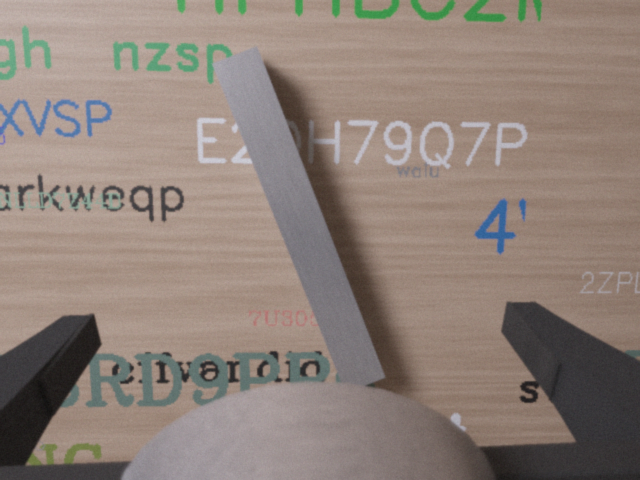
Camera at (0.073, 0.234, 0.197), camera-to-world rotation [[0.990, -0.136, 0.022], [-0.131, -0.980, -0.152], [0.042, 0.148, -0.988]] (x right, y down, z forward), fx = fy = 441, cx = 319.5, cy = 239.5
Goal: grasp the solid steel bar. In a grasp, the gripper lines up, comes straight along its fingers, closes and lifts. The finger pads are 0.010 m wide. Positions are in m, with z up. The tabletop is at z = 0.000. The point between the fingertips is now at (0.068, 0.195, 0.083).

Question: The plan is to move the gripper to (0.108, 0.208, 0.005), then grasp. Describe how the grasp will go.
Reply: It's held firmly, and lifts cleanly.
